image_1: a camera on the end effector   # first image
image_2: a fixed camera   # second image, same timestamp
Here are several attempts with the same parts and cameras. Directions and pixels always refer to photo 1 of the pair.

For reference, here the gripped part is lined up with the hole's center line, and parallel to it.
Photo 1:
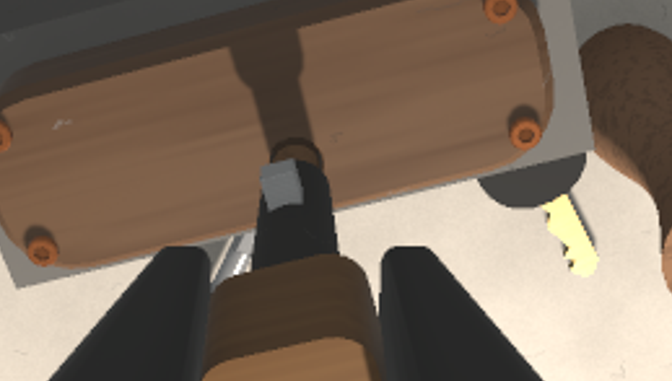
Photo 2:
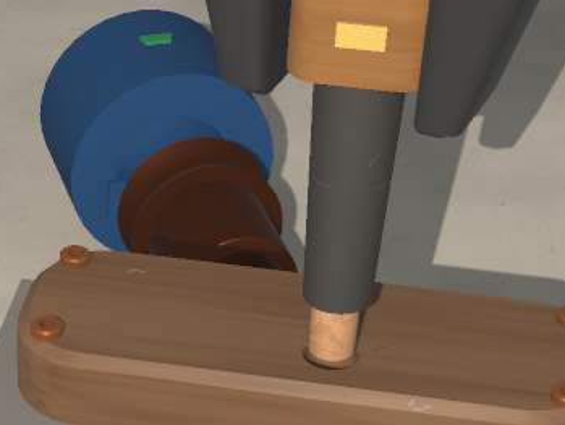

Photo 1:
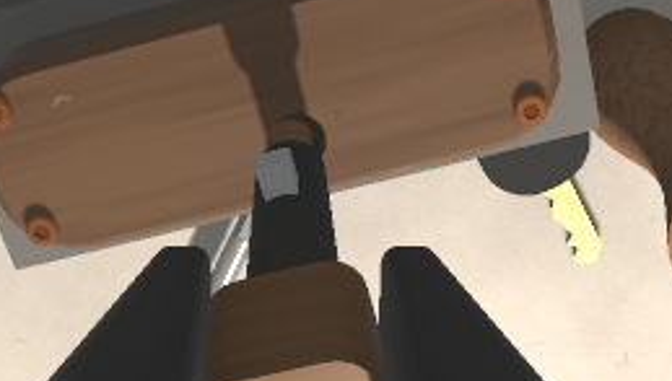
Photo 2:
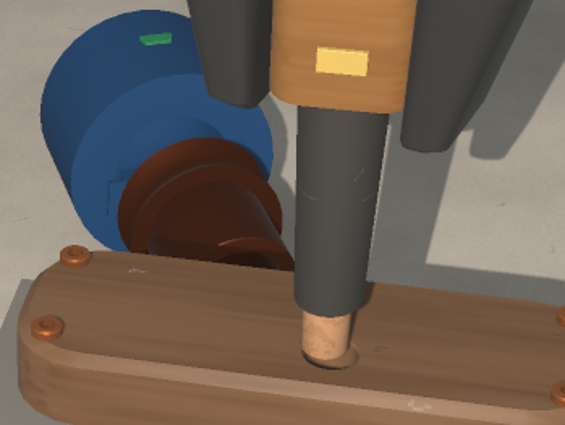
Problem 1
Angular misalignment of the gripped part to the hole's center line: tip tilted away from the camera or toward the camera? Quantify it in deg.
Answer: 6° toward
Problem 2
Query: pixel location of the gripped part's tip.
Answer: (289, 139)
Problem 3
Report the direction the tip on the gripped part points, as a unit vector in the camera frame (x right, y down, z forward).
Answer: [-0.02, -0.57, 0.82]
